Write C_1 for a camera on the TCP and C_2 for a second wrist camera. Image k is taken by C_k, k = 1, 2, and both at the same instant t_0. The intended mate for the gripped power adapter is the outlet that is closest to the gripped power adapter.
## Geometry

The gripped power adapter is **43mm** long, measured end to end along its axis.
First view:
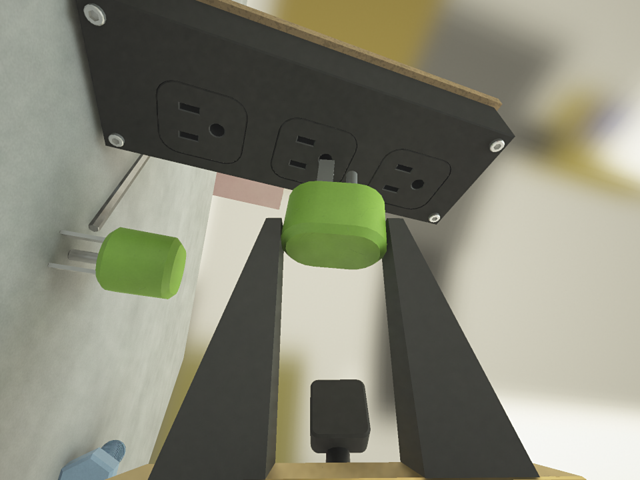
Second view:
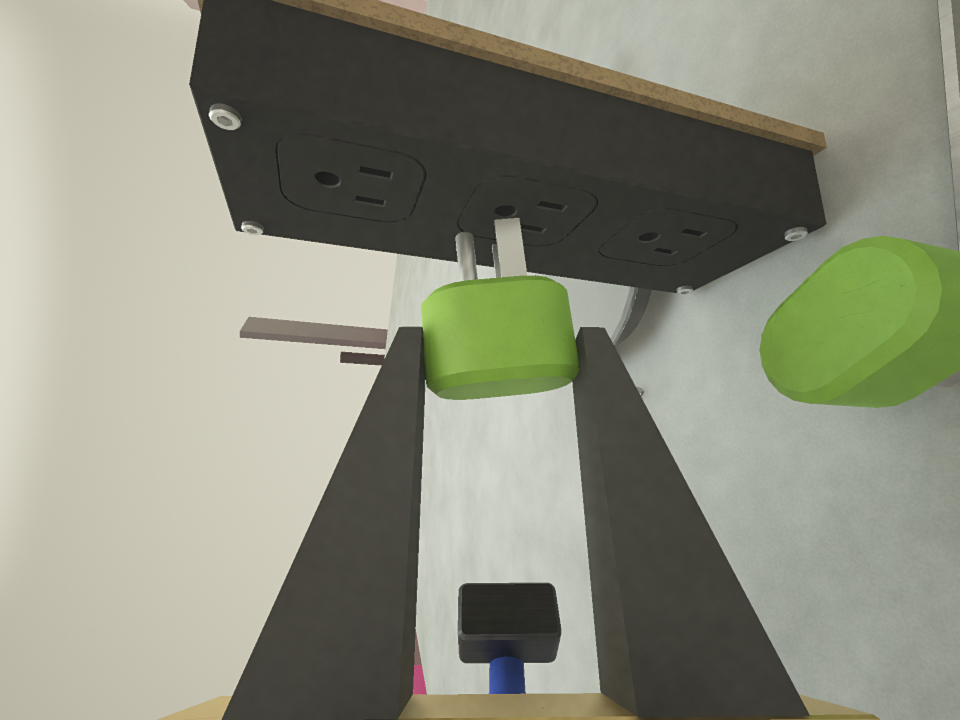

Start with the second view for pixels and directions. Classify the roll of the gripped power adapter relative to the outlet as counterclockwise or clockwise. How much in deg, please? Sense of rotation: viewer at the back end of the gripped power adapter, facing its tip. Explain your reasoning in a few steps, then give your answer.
Across its tip, its midline runs from (455, 236) to (516, 231)
Matched to the outlet, that would run from (456, 231) to (513, 235)
So it's rolled about 17° counterclockwise
Answer: 17 degrees counterclockwise

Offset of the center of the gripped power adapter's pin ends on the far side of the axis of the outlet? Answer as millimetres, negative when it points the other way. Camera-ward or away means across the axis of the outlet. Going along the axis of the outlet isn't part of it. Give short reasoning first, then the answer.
The second view: tip at (485, 233), outlet at (524, 215)
The first view: tip at (338, 173), outlet at (312, 156)
Let g be the gap along the axis, d the offset away from the second view's camera, and s the offset to the right in the second view
s ≈ -10.8 mm
In the second view it looks 4.0 mm out along the axis: 0.86 g + 0.51 d + 0.02 s = 4.0
In the first view it looks 7.1 mm out along the axis: 0.58 g - 0.81 d + 0.07 s = 7.1
Solving: g = 7.5 mm, d = -4.3 mm
Answer: -4.3
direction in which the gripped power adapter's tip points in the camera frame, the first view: [0.09, -0.78, 0.63]
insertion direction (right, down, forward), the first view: [-0.01, -0.76, 0.65]
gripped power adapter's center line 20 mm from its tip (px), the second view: (494, 302)
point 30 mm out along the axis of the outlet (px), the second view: (527, 317)
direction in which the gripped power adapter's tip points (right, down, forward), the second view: [-0.10, -0.96, 0.26]
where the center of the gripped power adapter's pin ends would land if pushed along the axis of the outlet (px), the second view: (485, 208)
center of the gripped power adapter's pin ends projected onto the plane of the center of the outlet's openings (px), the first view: (337, 163)

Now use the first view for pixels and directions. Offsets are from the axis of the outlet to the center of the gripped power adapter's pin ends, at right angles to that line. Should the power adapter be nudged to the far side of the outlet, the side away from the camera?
No

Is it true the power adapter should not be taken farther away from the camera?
Yes
